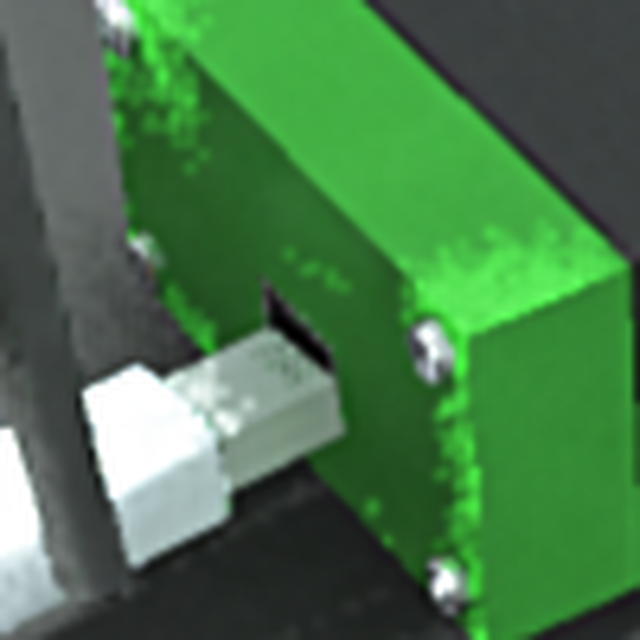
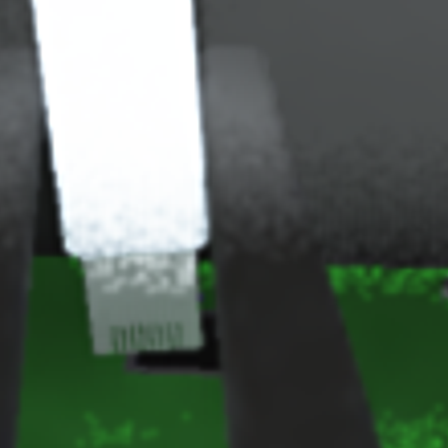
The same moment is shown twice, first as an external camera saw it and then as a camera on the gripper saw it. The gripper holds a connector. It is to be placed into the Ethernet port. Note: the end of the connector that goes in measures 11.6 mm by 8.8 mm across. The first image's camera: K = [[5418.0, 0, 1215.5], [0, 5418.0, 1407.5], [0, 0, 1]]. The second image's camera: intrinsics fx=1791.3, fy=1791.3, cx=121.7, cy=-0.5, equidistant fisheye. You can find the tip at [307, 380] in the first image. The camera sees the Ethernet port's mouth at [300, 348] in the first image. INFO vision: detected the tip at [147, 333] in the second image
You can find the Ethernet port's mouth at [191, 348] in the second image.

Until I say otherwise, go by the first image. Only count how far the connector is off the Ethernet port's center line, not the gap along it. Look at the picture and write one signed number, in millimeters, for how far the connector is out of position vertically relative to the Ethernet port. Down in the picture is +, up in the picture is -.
+3 mm
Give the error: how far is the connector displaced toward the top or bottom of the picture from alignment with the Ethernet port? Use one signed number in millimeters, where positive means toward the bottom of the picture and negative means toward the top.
+3 mm
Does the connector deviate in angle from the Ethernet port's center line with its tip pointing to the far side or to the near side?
far side
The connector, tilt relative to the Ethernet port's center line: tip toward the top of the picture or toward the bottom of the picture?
up
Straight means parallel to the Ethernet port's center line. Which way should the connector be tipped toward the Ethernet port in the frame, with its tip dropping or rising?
dropping
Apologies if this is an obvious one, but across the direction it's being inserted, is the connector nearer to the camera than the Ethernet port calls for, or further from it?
nearer
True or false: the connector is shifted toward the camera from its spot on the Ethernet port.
True
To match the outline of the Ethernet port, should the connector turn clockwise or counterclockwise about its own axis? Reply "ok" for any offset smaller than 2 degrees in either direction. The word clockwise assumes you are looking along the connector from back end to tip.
clockwise
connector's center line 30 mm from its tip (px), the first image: [60, 504]
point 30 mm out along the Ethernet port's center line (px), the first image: [42, 457]
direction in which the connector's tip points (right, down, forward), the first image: [0.75, -0.50, 0.44]
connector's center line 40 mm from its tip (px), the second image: [115, 16]
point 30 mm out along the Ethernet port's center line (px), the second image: [196, 120]
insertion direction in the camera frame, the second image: [0.01, 0.88, 0.48]
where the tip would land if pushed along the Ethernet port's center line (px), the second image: [147, 348]
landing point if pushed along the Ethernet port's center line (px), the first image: [325, 372]
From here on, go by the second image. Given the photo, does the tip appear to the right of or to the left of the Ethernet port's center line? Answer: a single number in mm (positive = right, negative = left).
-5
